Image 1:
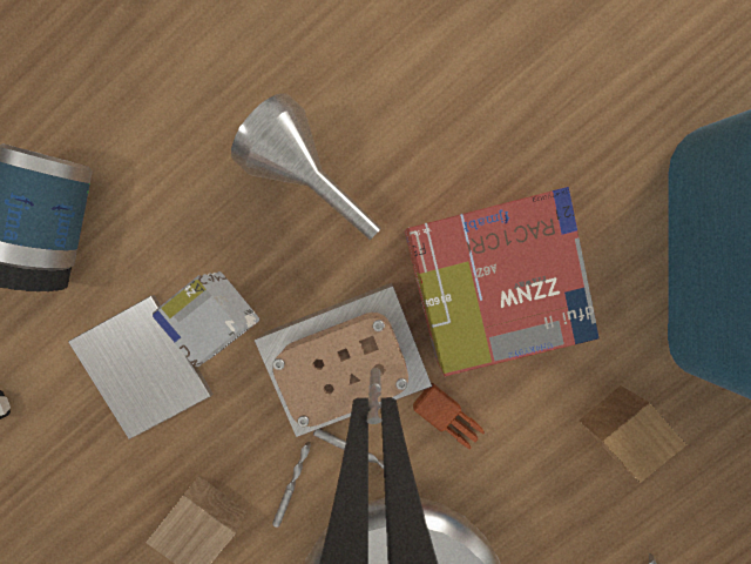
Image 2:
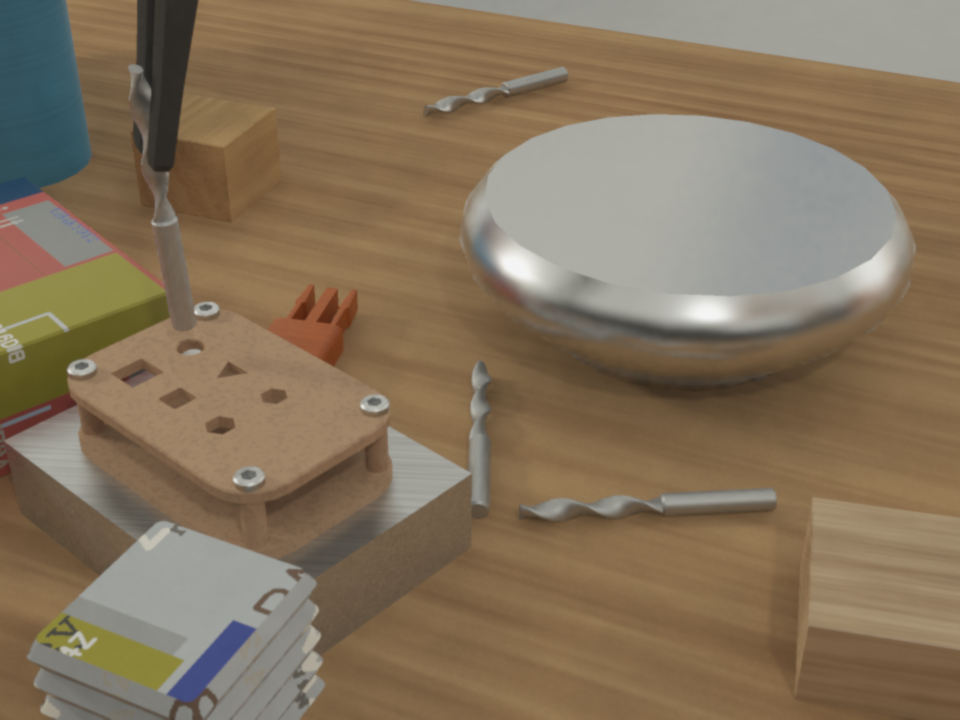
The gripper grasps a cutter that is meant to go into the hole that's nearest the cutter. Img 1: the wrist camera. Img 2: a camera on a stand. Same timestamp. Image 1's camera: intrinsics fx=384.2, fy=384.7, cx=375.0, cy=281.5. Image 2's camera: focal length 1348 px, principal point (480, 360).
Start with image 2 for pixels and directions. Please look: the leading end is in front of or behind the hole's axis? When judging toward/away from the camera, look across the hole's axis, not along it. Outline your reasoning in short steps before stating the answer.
Image 2: leading end at (184, 326), hole at (190, 346)
Image 1: leading end at (375, 372), hole at (378, 370)
Let g be the gap along the axis, d the offset away from image 2's camera, and s the offset to the right in image 2
s ≈ -0.6 mm
In image 2 it looks 4.7 mm out along the axis: 0.85 g + 0.53 d = 4.7
In image 1 it looks -1.7 mm across the axis (right is positive): 0.98 d - 0.21 s = -1.7
Solving: g = 6.7 mm, d = -1.9 mm
Answer: In front
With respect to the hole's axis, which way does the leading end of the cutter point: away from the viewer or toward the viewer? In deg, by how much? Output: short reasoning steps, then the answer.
If it were straight, the cutter would be seen about 59° from end-on
It's seen about 59° from end-on
Its rear end leans 59 - 59 = 0°
Answer: 0 degrees
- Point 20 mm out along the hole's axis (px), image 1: (378, 383)
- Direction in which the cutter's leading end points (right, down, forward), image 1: [0.01, -0.05, 1.00]
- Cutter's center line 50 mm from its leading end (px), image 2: (144, 117)
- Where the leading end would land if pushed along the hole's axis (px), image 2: (188, 351)
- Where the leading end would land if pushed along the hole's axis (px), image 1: (375, 368)
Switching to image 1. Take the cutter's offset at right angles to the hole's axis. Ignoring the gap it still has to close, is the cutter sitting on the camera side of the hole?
Yes
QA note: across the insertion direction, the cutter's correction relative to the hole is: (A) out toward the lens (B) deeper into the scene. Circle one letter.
B
